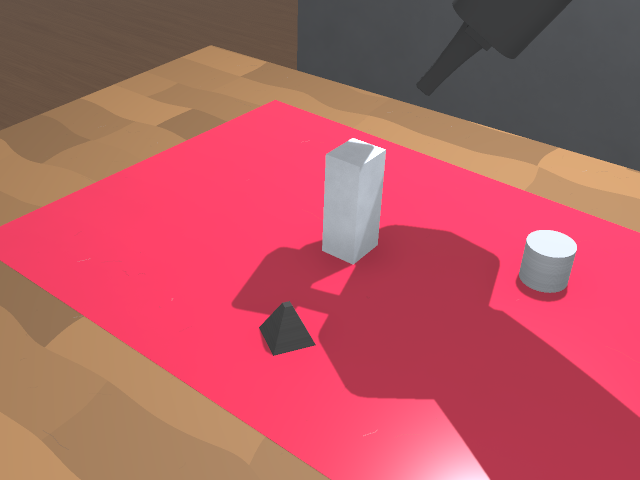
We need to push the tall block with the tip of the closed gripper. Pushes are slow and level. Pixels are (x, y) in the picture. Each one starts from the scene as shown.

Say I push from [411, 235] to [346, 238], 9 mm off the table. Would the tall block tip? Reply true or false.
false

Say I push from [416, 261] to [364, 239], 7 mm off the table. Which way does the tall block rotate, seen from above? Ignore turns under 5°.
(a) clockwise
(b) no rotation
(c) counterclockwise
c

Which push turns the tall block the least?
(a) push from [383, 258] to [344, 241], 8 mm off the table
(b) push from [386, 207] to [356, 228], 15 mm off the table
(b)
